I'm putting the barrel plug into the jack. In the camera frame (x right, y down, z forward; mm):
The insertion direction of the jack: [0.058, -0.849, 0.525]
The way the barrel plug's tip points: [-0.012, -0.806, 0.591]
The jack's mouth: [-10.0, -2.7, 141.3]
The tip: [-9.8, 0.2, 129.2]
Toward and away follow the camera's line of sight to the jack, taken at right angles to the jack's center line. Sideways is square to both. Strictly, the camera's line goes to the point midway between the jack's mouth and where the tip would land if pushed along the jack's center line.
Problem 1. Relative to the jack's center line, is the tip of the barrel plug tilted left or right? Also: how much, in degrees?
Left, 3°
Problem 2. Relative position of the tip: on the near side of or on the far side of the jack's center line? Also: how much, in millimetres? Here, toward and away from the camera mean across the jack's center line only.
Near side, 8.8 mm
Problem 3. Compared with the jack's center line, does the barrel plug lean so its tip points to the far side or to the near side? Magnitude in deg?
Far side, 5°
